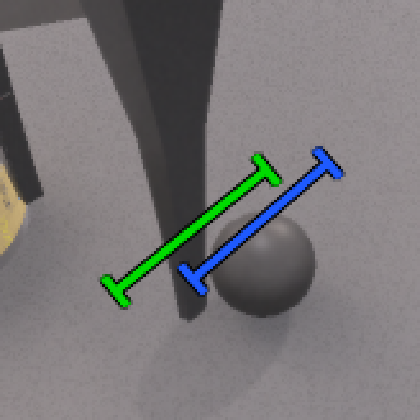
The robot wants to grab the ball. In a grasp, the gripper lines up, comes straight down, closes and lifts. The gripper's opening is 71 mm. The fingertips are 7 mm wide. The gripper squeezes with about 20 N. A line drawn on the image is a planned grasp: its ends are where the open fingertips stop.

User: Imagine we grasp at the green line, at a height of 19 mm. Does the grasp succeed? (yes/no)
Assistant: no
